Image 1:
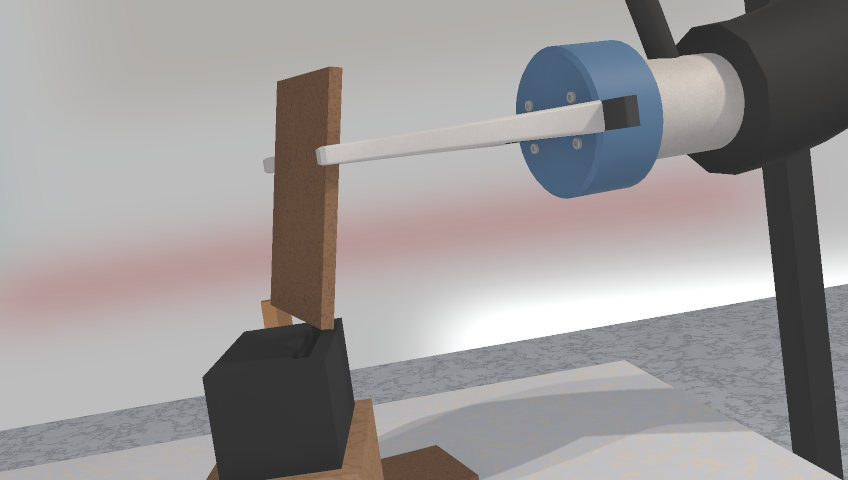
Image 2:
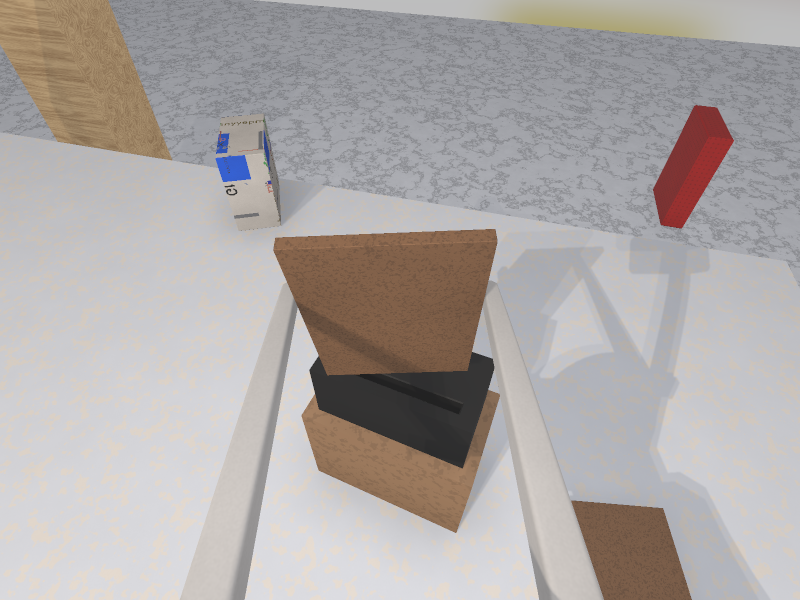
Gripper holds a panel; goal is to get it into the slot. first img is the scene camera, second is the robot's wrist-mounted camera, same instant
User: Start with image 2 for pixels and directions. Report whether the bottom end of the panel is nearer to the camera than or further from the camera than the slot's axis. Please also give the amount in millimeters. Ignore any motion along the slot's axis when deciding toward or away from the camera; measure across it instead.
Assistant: further, 2 mm
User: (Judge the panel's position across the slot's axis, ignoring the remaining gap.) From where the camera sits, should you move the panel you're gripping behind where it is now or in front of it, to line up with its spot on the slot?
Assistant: In front
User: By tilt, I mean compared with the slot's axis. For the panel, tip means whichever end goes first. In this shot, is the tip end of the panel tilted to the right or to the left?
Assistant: It's tilted to the right.
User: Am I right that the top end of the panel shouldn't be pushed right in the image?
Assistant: No
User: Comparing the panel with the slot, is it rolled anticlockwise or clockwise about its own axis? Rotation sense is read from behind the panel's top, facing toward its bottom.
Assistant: anticlockwise
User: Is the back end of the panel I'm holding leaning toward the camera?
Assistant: Yes.
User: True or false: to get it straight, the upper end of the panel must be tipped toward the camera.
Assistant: False
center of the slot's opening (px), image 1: (309, 339)
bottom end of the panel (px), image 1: (299, 316)
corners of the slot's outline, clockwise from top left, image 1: (311, 325), (324, 323), (307, 357), (292, 359)
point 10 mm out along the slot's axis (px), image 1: (305, 314)
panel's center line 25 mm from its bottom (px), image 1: (301, 252)
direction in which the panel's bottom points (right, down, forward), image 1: [-0.04, 1.00, 0.06]
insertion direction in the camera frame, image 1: [0.14, 0.99, 0.09]
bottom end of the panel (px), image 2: (397, 368)
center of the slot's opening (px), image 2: (395, 383)
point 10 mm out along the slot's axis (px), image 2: (395, 372)
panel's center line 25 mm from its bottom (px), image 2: (394, 344)
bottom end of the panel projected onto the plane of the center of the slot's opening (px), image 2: (396, 379)
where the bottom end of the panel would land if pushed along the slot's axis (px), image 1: (303, 340)
